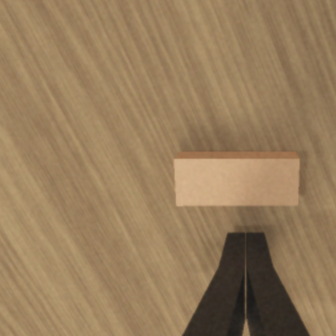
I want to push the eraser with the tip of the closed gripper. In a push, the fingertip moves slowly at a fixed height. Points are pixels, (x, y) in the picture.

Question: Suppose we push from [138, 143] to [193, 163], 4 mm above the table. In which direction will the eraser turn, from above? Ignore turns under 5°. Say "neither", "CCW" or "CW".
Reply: neither
